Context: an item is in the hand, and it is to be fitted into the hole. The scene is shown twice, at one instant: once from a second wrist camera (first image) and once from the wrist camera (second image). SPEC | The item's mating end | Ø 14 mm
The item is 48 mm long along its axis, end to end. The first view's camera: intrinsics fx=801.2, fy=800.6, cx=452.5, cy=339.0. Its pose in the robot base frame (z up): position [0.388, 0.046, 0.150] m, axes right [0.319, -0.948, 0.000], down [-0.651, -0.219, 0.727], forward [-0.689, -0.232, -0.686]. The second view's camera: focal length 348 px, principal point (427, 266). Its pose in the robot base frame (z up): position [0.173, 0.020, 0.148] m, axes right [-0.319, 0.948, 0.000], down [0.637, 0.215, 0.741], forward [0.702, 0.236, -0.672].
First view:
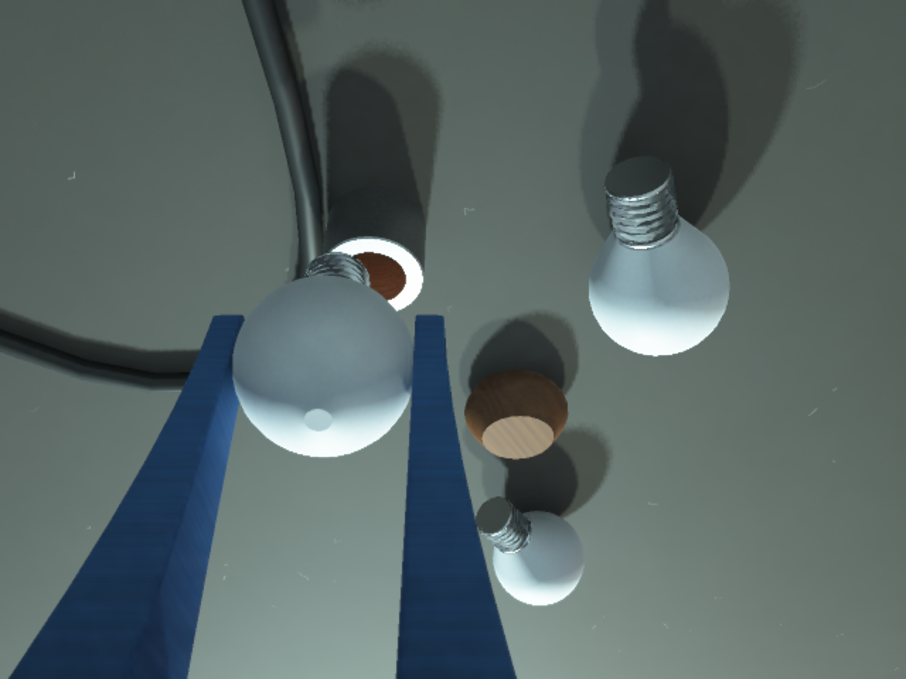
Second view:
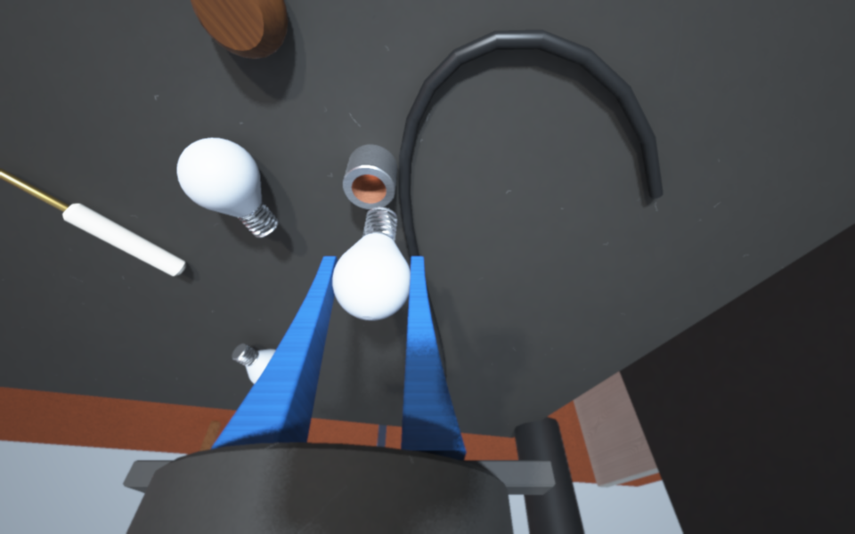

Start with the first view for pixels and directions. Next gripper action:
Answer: Tilt the item's rear end 15 degrees away from the camera, pivoting on its leading end. Shift the item 7.3 mm right and 6.5 mm away from the camera. Then slide it straight in.
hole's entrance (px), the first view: (371, 278)
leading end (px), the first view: (337, 280)
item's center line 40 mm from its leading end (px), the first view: (322, 392)
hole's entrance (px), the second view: (368, 189)
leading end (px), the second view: (382, 215)
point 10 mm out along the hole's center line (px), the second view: (366, 203)
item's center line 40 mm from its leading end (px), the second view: (370, 299)
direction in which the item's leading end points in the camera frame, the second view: [0.06, -0.89, 0.46]
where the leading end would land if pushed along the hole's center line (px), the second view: (384, 203)
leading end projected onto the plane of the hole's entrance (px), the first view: (341, 251)

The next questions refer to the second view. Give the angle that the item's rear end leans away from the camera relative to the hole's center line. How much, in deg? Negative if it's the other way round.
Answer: 15
